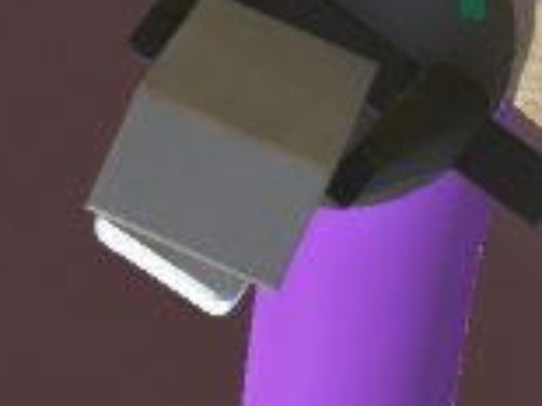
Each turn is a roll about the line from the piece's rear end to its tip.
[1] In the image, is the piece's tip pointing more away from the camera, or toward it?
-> toward

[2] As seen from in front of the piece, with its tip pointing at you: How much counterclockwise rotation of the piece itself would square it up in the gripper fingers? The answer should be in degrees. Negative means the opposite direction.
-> -12

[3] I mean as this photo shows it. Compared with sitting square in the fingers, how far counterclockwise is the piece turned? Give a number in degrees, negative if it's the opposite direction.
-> 12

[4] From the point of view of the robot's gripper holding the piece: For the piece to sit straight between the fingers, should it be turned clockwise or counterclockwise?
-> counterclockwise
